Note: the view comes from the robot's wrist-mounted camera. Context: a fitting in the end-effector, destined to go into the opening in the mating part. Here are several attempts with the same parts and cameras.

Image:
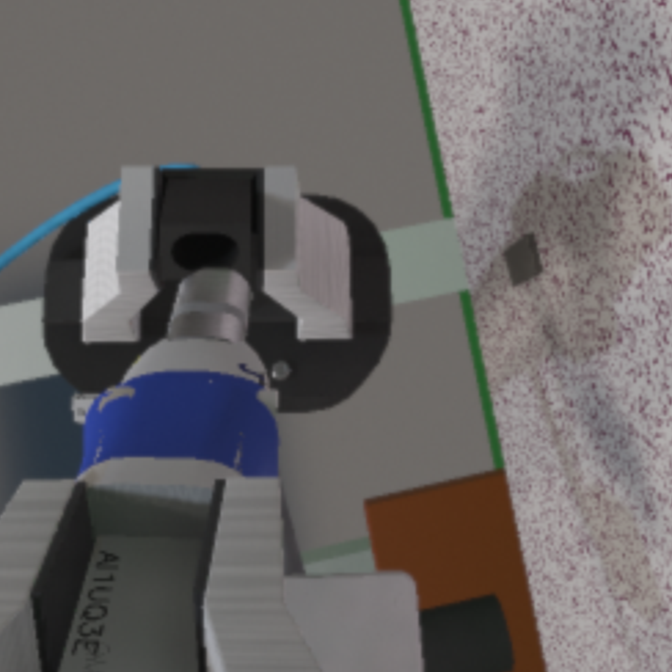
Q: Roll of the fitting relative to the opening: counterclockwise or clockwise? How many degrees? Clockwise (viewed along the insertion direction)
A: 0°
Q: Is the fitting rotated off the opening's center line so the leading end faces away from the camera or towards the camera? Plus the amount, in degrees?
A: Towards, 2°
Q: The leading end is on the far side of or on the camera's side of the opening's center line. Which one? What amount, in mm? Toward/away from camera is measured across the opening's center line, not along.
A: Camera's side, 1.3 mm
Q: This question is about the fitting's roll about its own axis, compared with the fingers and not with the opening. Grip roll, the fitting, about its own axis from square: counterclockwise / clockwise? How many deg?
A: Clockwise, 3°
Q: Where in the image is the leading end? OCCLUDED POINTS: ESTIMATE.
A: (217, 282)
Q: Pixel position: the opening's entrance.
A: (205, 252)
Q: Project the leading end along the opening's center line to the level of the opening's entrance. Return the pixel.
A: (220, 247)

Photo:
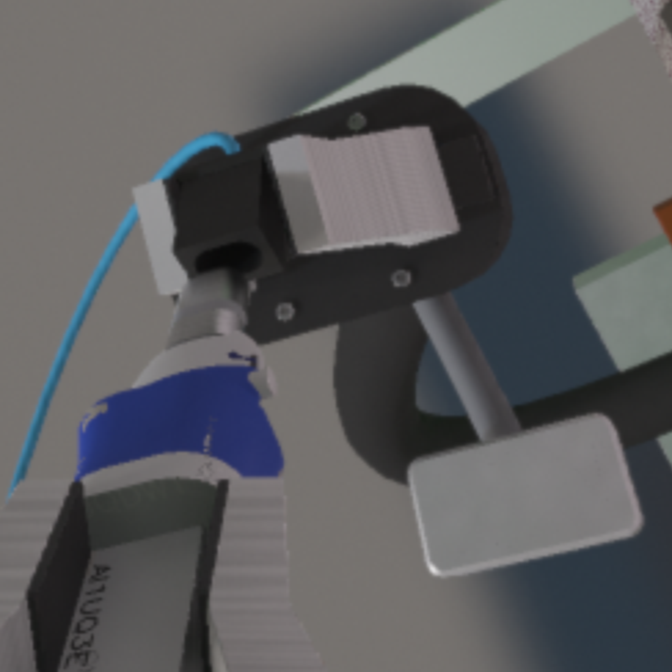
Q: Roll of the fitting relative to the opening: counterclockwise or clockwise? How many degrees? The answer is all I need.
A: Clockwise, 3°
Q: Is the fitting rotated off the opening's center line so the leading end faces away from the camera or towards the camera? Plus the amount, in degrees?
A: Away, 12°
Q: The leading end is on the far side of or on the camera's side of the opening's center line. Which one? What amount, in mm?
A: Far side, 0.5 mm
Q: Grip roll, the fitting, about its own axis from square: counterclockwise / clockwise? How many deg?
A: Counterclockwise, 17°
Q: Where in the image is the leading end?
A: (217, 282)
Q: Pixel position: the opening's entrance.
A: (228, 261)
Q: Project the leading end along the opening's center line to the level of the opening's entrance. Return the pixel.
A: (219, 262)

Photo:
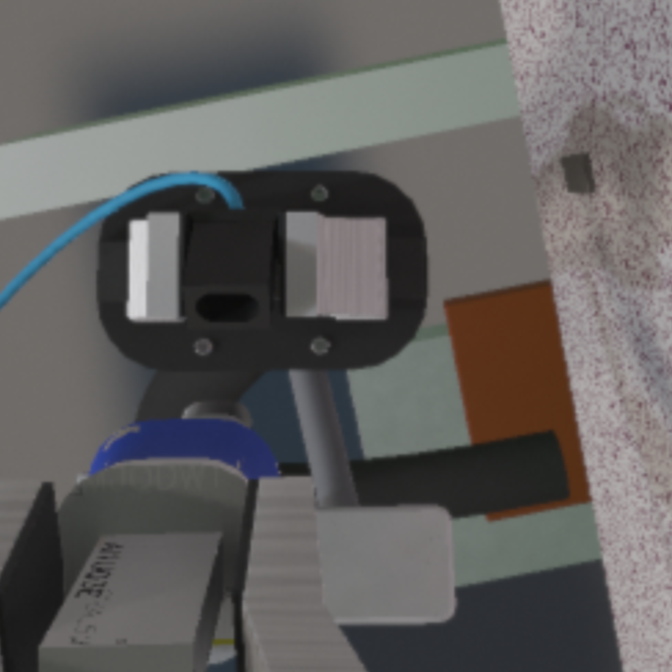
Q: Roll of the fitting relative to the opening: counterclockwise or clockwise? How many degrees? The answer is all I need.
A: 0°
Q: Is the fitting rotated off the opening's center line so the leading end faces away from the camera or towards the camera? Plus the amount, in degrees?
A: Away, 35°
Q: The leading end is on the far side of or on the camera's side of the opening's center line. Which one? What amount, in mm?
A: Far side, 5.8 mm
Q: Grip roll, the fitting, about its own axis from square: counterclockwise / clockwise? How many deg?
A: 0°
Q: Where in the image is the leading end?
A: (218, 417)
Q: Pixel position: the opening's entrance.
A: (227, 307)
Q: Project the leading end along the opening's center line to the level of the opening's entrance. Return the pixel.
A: (230, 327)
